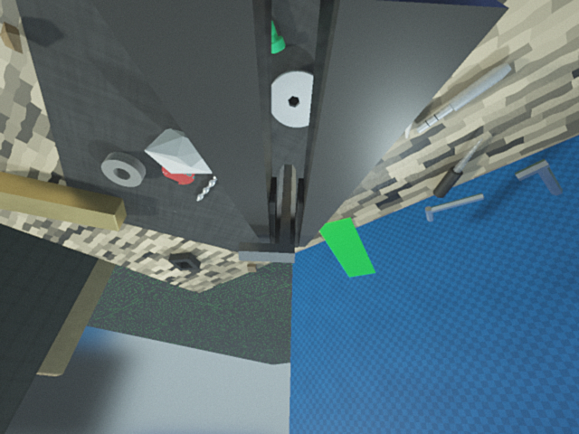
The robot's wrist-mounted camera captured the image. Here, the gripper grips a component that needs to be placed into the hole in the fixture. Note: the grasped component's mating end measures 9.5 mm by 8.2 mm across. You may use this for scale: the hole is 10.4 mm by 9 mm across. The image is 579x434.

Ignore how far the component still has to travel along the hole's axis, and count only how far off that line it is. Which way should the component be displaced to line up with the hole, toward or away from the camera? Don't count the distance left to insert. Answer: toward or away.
away
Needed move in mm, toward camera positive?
-1.4 mm
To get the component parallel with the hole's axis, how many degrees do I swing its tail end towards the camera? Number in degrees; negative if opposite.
-1
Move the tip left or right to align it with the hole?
Right
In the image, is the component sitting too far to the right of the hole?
No
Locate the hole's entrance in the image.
(293, 101)
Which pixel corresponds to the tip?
(288, 169)
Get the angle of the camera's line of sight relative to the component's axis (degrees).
41°
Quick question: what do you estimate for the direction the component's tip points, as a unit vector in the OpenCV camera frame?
[0.03, -0.78, 0.62]
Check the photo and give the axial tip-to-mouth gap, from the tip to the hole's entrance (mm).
80.0 mm
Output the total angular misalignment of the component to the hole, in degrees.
1°
